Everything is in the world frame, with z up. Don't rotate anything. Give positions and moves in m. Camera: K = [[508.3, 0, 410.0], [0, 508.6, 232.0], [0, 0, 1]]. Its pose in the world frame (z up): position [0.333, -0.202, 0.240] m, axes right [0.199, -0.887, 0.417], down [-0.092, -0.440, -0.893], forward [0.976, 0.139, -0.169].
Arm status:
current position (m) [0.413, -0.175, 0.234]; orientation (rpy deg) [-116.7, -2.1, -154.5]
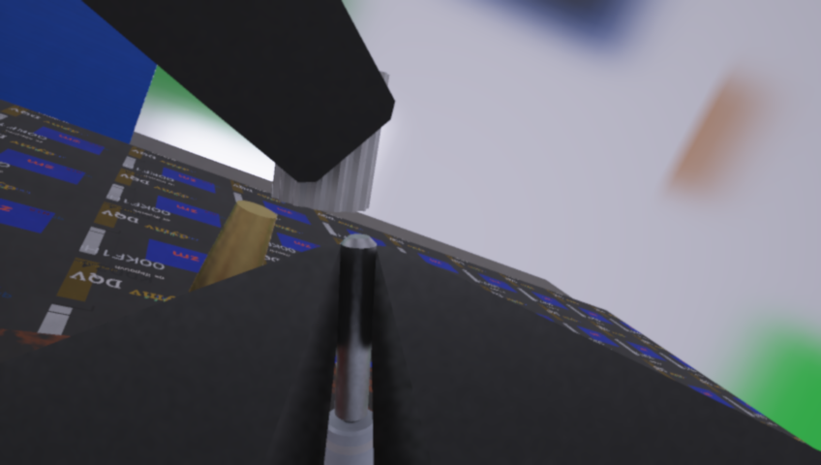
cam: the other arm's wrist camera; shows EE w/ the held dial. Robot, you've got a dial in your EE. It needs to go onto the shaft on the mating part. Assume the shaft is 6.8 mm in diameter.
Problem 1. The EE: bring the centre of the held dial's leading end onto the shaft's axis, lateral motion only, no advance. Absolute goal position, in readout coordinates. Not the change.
[0.425, -0.178, 0.236]
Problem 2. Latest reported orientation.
[-116.7, -2.1, -154.5]
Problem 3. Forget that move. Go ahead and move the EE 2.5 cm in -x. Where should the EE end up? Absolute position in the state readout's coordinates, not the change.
[0.388, -0.175, 0.234]
